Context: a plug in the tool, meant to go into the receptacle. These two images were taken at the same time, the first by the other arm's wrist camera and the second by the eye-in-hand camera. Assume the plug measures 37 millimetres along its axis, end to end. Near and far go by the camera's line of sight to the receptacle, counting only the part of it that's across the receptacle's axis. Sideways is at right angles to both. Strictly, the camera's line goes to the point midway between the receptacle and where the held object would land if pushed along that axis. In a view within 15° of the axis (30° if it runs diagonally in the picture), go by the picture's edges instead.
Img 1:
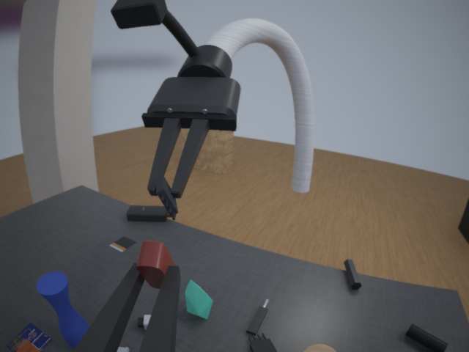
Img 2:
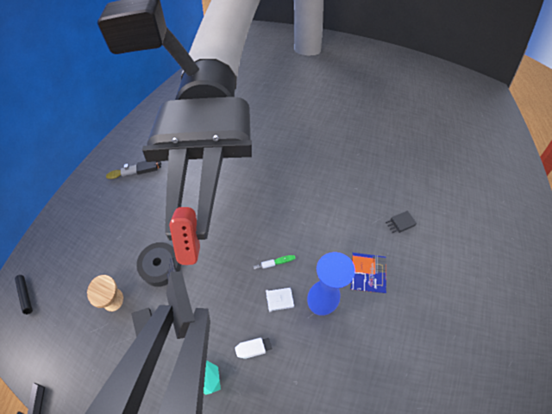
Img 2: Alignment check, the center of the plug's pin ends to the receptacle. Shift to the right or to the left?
right
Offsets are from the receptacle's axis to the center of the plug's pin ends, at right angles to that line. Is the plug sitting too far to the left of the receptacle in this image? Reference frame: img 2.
Yes
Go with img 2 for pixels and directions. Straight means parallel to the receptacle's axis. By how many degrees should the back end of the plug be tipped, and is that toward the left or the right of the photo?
24°, toward the left.
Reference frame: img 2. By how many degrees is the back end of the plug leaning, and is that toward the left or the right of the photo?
24°, toward the right.
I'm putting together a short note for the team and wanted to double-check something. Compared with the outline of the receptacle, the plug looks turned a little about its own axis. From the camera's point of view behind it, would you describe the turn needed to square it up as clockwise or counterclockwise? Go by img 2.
Counterclockwise
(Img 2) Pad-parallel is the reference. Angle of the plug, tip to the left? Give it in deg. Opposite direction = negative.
+22
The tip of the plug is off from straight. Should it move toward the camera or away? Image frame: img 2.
away
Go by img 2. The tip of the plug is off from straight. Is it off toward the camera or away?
toward
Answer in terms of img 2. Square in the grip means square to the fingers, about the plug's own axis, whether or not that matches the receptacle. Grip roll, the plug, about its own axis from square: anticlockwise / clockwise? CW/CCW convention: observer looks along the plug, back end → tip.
clockwise
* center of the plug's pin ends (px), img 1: [168, 210]
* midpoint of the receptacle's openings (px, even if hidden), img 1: [154, 251]
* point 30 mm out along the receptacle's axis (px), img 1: [163, 210]
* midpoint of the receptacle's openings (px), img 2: [185, 238]
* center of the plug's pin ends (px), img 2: [170, 266]
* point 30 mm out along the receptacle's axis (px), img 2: [177, 269]
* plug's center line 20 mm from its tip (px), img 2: [177, 299]
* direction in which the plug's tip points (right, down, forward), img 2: [-0.38, -0.71, 0.60]
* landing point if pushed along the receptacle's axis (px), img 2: [179, 237]
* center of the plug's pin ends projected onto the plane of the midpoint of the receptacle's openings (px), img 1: [160, 250]
